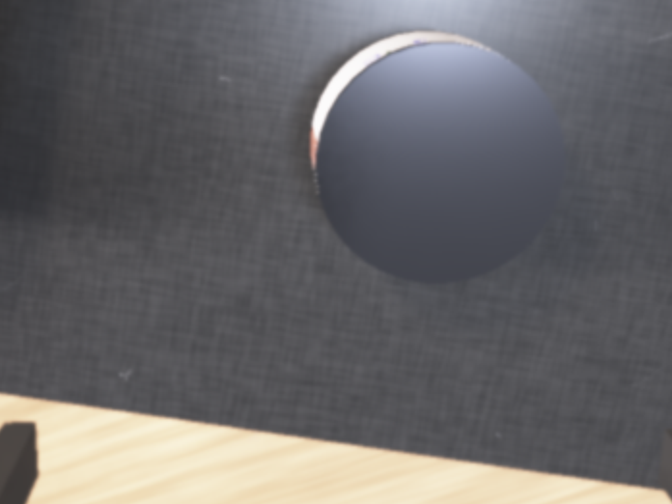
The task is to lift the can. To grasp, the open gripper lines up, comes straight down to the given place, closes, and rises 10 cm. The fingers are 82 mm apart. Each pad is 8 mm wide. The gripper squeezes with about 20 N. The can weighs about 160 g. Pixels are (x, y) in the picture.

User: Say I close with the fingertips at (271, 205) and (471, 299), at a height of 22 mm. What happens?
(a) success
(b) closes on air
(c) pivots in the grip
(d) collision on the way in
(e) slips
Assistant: e
